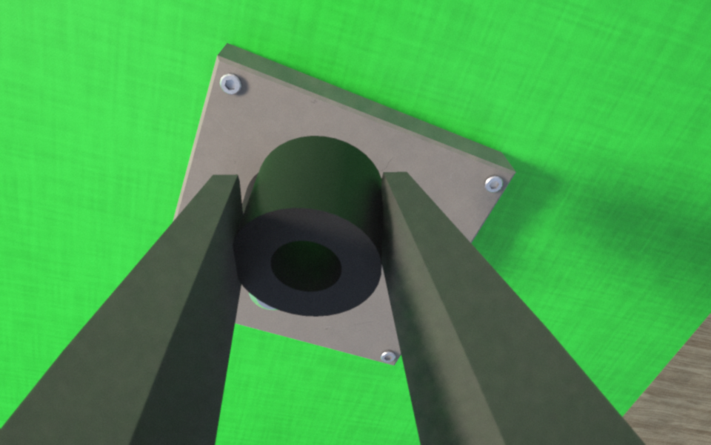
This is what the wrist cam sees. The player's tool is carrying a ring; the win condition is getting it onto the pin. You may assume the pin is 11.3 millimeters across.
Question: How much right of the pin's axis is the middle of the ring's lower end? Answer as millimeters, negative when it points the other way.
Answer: +8.0
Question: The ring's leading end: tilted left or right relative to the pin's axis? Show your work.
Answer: Leading end at (320, 190)
20 mm back along its center line: (307, 260)
If it were straight, that would be at (318, 246)
The difference has a component of 9.4 px left
At about 5.98 px/mm, that's 9.4 / 5.98 = 1.6 mm
Its rear end leans asin(1.6 / 20) = 5° that way, so its leading end points right
Answer: Right
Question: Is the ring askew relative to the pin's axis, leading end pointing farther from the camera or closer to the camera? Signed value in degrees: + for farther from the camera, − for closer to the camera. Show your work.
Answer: If it were straight, the ring would be seen about 28° from end-on
It's seen about 37° from end-on
Its rear end leans 37 - 28 = 9° farther from the camera, so its leading end points closer to the camera
Answer: -9
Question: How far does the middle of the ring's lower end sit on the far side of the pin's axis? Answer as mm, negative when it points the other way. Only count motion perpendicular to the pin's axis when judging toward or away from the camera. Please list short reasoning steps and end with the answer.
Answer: Leading end at (320, 190), pin at (272, 297)
Gap along the axis ≈ 2.3 mm
Pushed straight on, it lands at (320, 185)
Its miss has a component of 116.1 px closer to the camera
Scale that way ≈ 3.81 px/mm
Offset = 116.1 / 3.81 = 30.5 mm
Answer: -30.5
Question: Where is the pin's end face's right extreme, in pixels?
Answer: (287, 298)
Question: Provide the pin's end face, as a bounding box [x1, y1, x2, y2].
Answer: [256, 285, 287, 309]
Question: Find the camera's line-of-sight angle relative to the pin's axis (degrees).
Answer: 40
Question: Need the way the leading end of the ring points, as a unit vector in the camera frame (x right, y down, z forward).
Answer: [0.06, -0.64, 0.76]
